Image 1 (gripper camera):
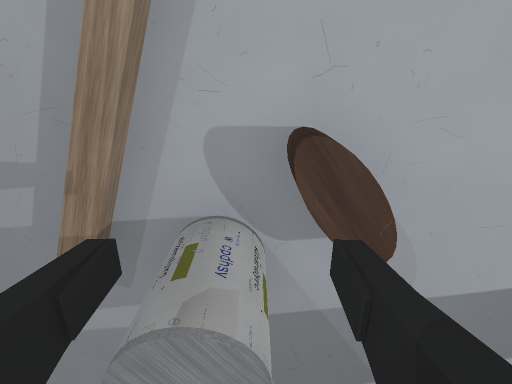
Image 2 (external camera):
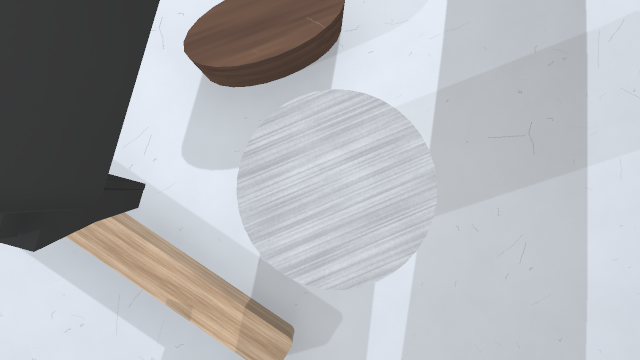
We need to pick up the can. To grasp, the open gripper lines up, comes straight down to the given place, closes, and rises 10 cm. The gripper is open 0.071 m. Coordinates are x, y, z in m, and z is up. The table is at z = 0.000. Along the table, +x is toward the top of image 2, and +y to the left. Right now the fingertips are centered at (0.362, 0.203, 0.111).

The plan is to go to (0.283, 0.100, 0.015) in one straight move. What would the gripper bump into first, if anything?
The can
